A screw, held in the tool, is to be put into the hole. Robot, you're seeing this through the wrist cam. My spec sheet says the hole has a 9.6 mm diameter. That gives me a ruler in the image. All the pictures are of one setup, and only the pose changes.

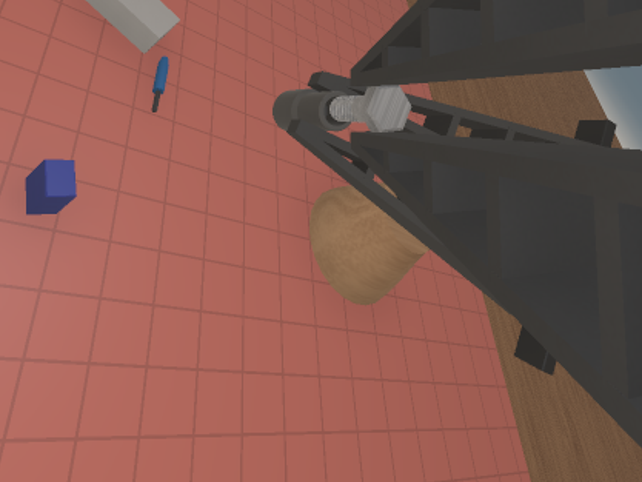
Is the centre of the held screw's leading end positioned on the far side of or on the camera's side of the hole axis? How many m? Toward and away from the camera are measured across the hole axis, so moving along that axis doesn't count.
0.000 m

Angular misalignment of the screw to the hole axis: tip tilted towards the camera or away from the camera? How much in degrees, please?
0°

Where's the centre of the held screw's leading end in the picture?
(340, 108)

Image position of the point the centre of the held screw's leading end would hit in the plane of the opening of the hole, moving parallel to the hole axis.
(337, 109)

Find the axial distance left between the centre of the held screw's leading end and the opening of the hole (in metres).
0.002 m

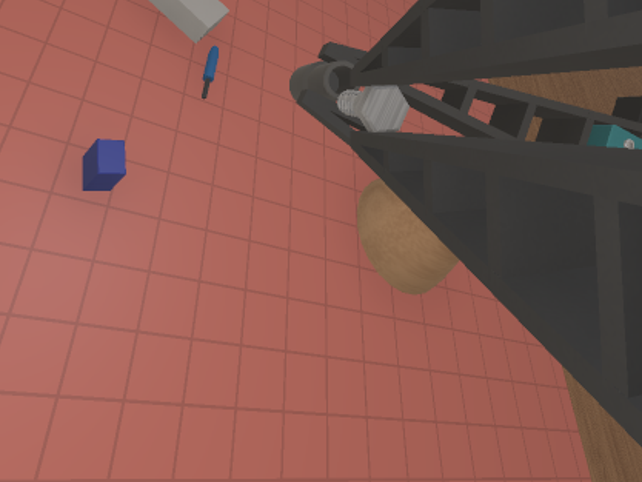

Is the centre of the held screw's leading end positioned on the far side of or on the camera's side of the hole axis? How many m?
Far side, 0.001 m

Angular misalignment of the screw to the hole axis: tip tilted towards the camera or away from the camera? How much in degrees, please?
Away, 1°

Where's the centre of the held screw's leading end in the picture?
(348, 102)

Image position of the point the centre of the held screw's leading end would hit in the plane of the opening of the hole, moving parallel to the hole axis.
(347, 102)

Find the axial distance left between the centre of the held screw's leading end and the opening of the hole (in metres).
0.000 m

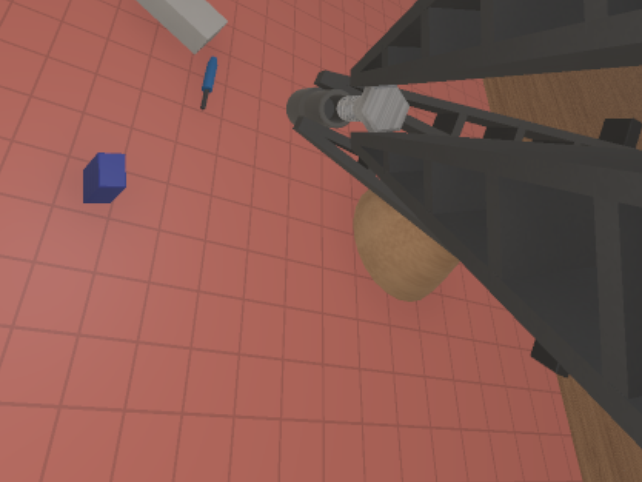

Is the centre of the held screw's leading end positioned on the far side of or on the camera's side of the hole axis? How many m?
Far side, 0.001 m

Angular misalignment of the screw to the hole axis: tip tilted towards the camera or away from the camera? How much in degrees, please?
0°

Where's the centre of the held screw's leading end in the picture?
(347, 108)

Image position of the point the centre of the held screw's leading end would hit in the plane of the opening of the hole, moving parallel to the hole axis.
(339, 108)

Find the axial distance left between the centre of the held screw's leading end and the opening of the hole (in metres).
0.008 m

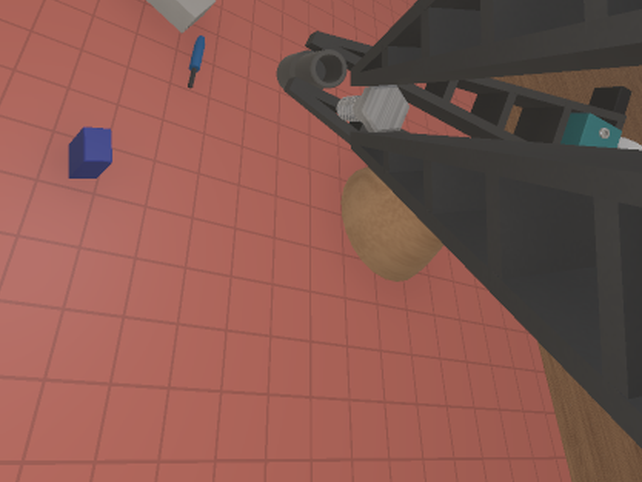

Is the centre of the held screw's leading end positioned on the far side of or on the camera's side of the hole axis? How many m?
Far side, 0.003 m

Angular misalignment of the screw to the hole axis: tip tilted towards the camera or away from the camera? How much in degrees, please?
Away, 1°

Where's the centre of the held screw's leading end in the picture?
(347, 108)

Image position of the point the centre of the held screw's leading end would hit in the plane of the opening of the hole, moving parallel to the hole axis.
(340, 108)

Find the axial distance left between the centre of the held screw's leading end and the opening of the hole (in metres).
0.006 m

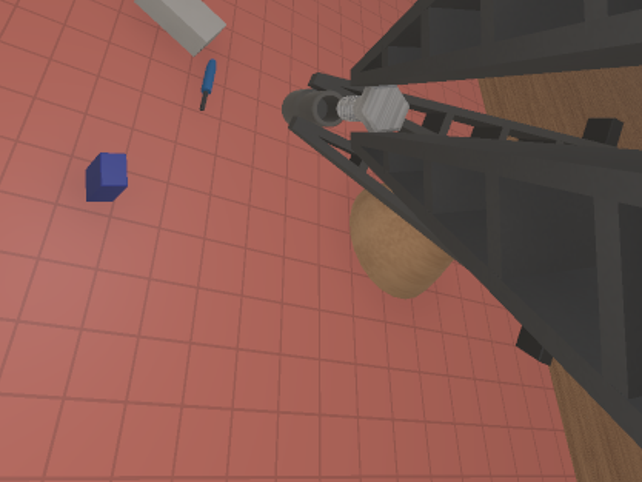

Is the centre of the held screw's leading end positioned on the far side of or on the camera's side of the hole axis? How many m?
0.000 m

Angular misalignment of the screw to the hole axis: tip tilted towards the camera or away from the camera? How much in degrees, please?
0°

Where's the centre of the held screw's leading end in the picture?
(347, 108)

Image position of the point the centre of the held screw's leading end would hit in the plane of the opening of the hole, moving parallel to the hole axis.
(329, 108)

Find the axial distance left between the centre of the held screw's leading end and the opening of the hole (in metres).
0.018 m

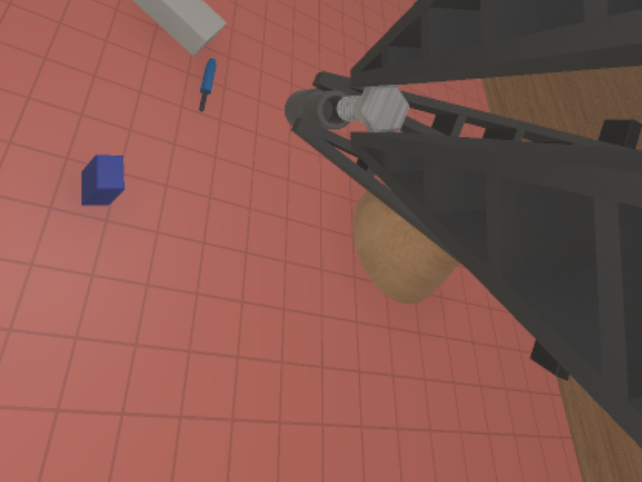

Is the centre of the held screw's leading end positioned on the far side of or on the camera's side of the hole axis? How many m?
Far side, 0.001 m

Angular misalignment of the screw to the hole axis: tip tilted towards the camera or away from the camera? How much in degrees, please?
0°

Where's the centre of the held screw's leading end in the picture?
(347, 108)

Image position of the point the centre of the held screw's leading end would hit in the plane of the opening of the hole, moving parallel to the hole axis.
(340, 108)

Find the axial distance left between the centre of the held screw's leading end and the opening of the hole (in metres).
0.007 m

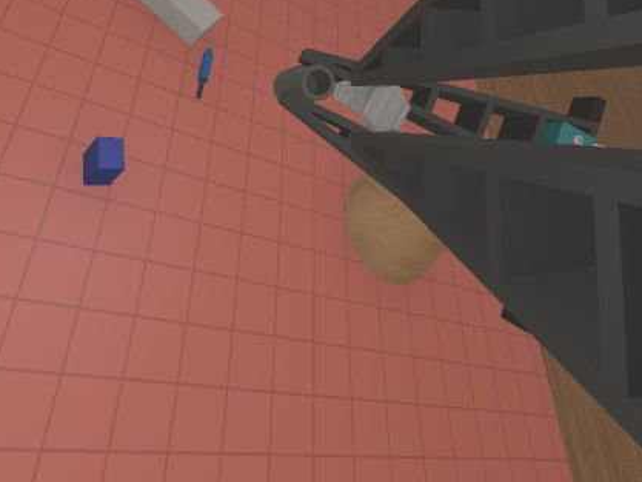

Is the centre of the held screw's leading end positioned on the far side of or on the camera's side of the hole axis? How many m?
Far side, 0.001 m

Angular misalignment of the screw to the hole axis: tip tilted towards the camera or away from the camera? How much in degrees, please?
Towards, 2°

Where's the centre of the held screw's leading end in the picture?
(344, 92)

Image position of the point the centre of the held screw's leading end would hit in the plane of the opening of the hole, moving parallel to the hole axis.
(321, 94)

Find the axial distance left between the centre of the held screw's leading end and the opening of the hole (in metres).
0.025 m

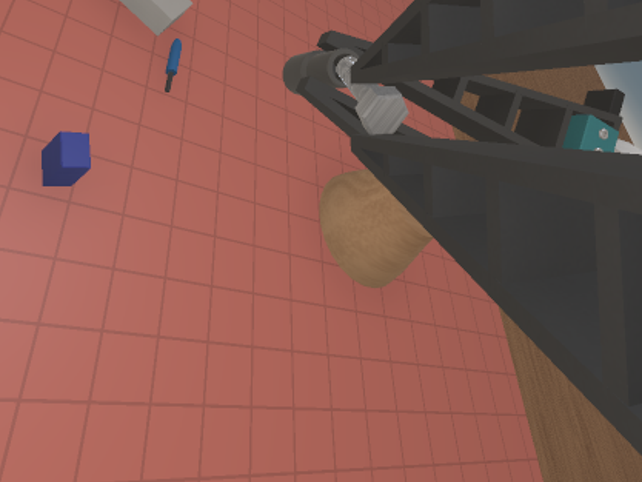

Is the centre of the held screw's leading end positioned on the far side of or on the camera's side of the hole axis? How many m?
Camera's side, 0.002 m

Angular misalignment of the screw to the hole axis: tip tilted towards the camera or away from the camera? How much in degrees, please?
Away, 8°

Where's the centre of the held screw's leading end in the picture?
(347, 66)

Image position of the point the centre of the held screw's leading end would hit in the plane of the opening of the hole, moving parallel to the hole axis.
(340, 67)

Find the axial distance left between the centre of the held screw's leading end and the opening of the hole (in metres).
0.005 m
